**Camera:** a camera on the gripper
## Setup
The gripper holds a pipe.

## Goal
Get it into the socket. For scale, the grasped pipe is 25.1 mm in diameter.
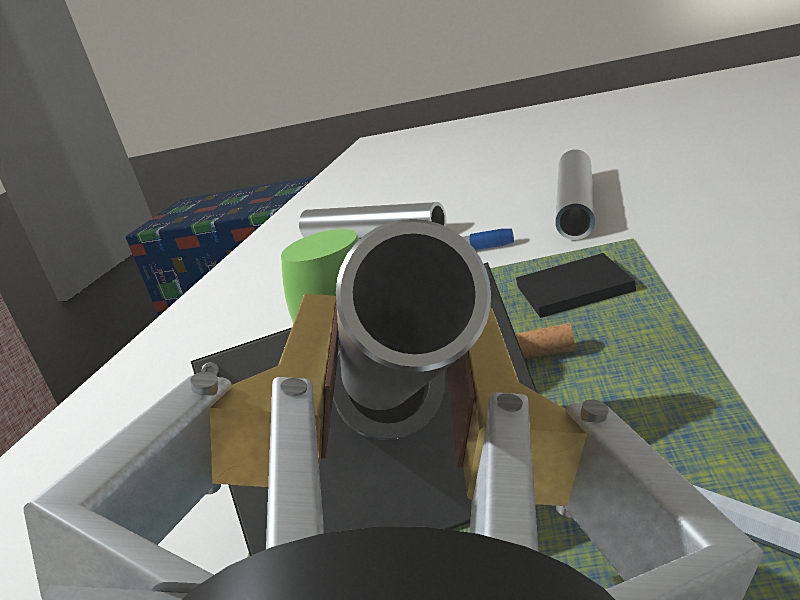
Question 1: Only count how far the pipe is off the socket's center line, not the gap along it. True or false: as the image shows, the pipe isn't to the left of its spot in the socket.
False
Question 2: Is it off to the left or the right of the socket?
left
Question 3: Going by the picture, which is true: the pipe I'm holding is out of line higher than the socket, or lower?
higher
